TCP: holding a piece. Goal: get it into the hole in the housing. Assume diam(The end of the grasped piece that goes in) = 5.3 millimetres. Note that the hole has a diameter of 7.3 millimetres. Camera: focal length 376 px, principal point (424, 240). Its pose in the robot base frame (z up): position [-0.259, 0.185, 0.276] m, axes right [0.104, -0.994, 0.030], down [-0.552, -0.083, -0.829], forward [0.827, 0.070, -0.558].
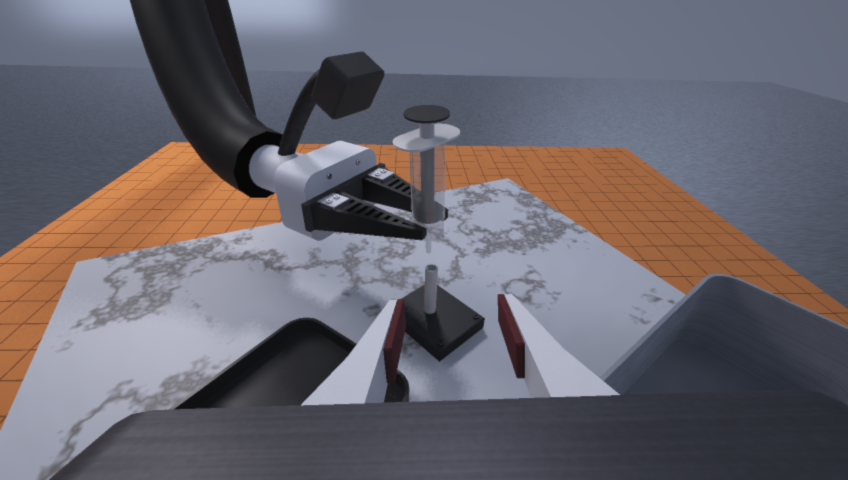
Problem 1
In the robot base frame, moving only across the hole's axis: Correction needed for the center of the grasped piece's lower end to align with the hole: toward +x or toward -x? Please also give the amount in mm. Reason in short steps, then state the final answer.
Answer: Move to the right ≈ 3.1 mm, along [0.06, -1.00, 0.00]
Move further from the camera ≈ -7.3 mm, along [1.00, 0.06, 0.00]
x: 3.1 × 0.06 + -7.3 × 1.0 = -7.1 mm
So: -x, 7.1 mm
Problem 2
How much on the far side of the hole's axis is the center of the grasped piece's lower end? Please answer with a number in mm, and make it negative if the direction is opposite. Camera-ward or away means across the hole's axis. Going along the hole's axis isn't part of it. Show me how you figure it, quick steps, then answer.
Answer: Lower end at (428, 251), hole at (431, 267)
Gap along the axis ≈ 10.3 mm
Pushed straight in, it lands at (428, 262)
Its miss has a component of 5.6 px further from the camera
Scale that way ≈ 0.77 px/mm
Offset = 5.6 / 0.77 = 7.3 mm
So: 7.3
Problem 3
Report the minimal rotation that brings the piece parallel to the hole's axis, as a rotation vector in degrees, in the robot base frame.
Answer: [2, 4, 0]
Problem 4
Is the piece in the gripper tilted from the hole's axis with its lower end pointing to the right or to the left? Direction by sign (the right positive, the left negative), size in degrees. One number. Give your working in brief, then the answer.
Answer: Lower end at (428, 251)
50 mm back along its center line: (427, 197)
If it were straight, that would be at (431, 195)
The difference has a component of 3.1 px to the left
At about 1.4 px/mm, that's 3.1 / 1.4 = 2.2 mm
Its back end leans asin(2.2 / 50) = 3° that way, so its lower end points to the right
So: 3
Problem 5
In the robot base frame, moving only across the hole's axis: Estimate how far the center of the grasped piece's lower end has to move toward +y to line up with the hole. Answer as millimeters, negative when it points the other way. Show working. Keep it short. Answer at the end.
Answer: Move to the right ≈ 3.1 mm, along [0.06, -1.00, 0.00]
Move further from the camera ≈ -7.3 mm, along [1.00, 0.06, 0.00]
y: 3.1 × -1.0 + -7.3 × 0.06 = -3.5 mm
So: -3.5
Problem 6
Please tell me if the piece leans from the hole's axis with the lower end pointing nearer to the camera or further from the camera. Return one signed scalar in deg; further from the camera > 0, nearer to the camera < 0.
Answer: 4
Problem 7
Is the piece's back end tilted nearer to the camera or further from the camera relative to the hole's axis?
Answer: Nearer
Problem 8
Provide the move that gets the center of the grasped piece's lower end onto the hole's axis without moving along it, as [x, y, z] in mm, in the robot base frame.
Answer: [-7.1, -3.6, 0.0]
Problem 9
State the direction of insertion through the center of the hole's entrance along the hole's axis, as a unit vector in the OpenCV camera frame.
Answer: [-0.03, 0.83, 0.56]
